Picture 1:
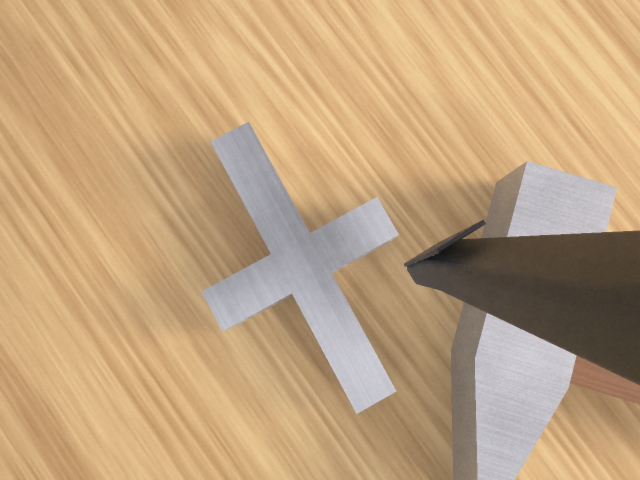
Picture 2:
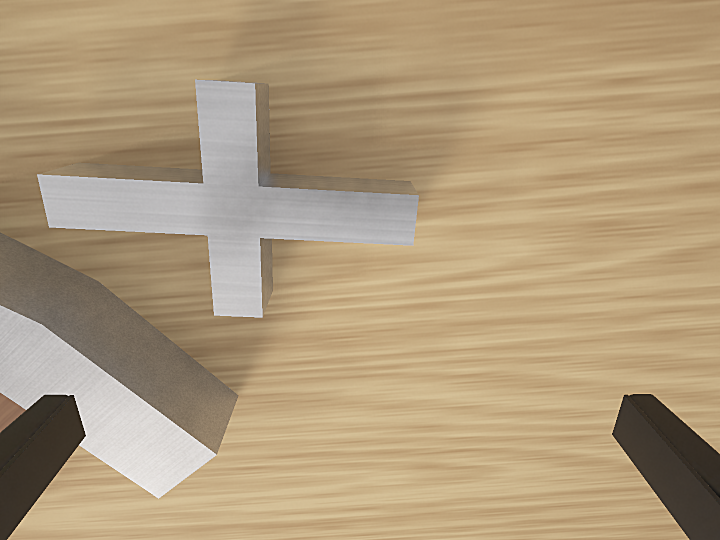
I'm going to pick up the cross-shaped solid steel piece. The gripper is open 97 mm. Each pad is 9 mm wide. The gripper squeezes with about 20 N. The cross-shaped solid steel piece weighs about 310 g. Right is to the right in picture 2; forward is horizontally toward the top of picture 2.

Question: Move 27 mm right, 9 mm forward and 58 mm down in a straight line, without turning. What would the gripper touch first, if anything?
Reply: The cross-shaped solid steel piece
